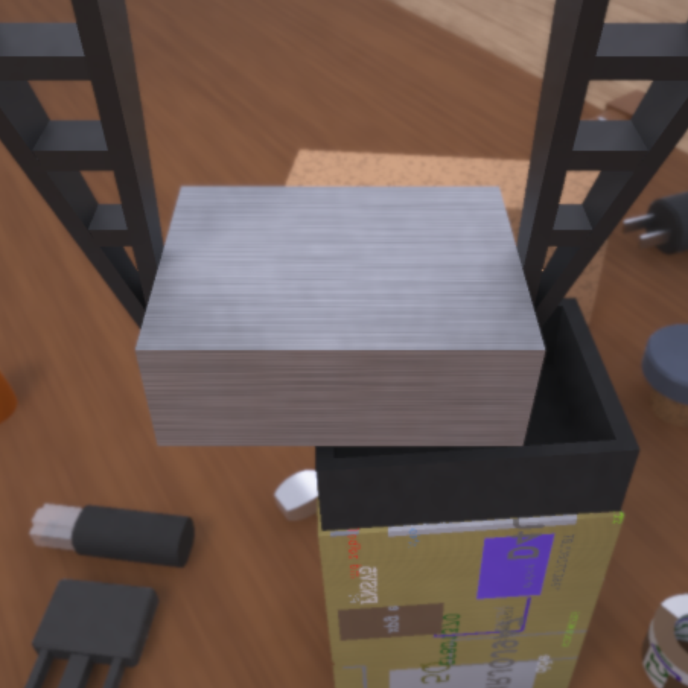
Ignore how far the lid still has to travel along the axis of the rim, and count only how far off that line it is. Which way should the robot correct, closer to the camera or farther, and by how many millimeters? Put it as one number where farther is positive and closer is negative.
+3.4 mm
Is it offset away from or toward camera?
Toward
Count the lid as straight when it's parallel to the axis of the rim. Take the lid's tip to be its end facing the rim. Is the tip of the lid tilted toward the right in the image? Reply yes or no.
no
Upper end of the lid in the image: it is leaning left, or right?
right
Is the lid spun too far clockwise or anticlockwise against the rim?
clockwise
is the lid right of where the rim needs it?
no
